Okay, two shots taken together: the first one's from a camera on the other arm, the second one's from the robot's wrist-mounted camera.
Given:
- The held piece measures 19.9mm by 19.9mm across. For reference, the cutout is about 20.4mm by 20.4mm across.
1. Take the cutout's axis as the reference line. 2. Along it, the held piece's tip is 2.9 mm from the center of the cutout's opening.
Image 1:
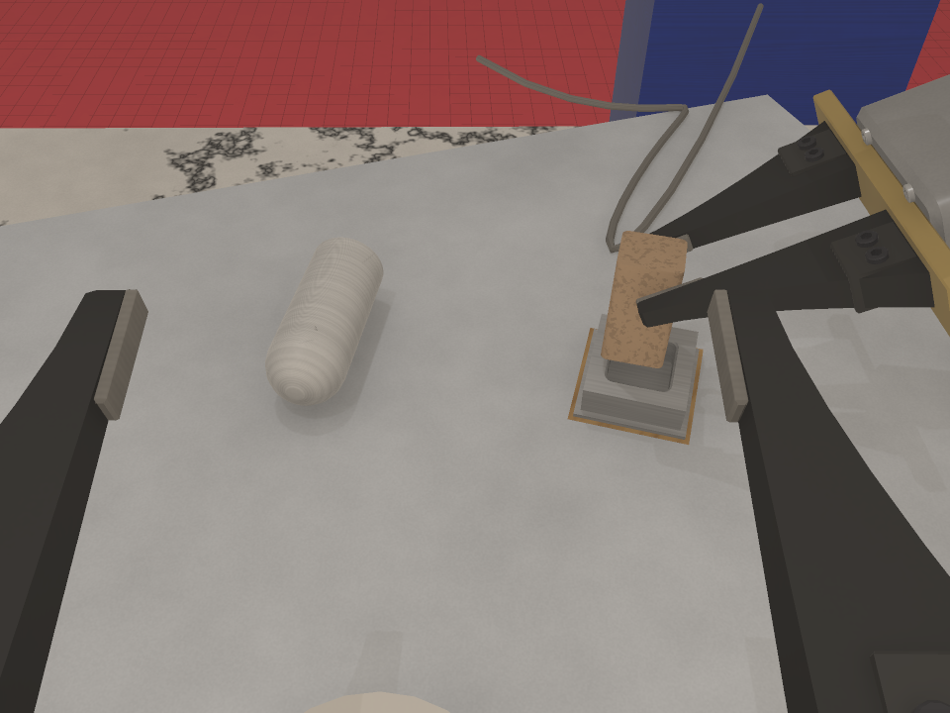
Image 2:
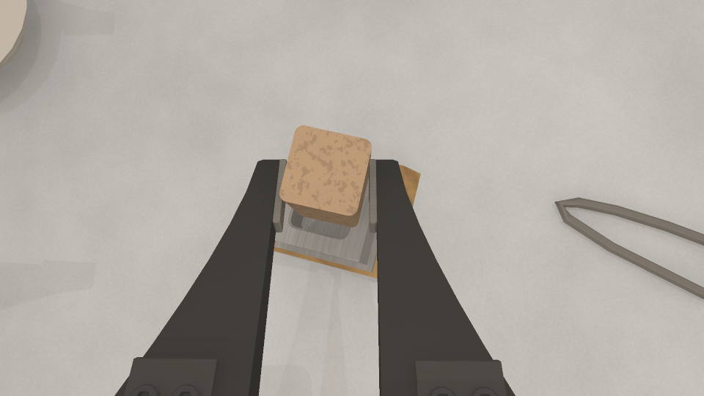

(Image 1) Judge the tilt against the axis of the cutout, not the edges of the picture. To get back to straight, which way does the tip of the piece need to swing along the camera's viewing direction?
Away from the camera

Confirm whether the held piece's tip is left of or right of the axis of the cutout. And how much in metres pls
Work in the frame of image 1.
0.003 m left

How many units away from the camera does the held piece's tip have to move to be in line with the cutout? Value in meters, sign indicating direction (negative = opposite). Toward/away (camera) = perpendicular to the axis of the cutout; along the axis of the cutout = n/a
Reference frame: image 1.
-0.003

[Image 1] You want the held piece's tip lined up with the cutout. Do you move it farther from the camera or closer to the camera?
Closer

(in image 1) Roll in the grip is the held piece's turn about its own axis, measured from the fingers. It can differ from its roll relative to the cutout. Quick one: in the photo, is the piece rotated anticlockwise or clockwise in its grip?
It's rotated clockwise in its grip.

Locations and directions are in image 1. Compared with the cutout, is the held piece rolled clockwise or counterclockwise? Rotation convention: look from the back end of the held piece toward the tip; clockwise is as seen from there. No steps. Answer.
Counterclockwise

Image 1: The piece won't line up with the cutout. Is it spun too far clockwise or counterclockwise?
It's spun 2° too far counterclockwise.
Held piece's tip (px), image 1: x=633, y=345
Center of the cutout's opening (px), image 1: x=642, y=360
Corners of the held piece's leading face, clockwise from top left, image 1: x=607, y=322, x=666, y=332, x=662, y=369, x=599, y=358
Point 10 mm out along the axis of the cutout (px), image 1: x=645, y=341
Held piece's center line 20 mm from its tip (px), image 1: x=644, y=294
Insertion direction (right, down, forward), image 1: [0.03, 0.60, 0.80]
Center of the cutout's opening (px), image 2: x=324, y=201
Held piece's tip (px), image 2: x=333, y=191
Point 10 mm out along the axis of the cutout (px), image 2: x=314, y=195
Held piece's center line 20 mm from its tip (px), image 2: x=329, y=180
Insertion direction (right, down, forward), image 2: [0.26, 0.20, 0.94]
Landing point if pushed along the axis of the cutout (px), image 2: x=336, y=193
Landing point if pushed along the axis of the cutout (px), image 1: x=632, y=350
